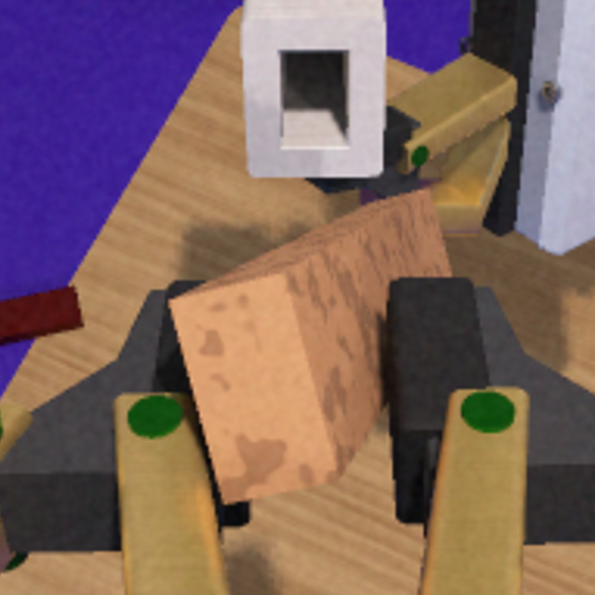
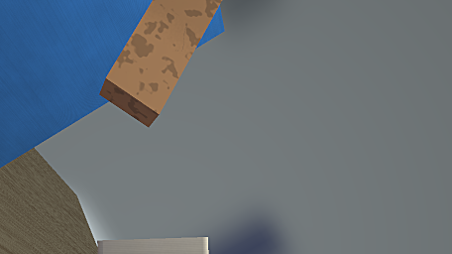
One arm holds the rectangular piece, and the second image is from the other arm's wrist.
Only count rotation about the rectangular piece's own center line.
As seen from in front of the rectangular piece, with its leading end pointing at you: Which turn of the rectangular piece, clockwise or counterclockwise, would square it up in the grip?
counterclockwise
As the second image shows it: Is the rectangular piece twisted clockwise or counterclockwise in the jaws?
clockwise
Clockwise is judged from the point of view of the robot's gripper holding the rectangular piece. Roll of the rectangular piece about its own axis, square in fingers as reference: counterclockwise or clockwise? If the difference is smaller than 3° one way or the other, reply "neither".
counterclockwise
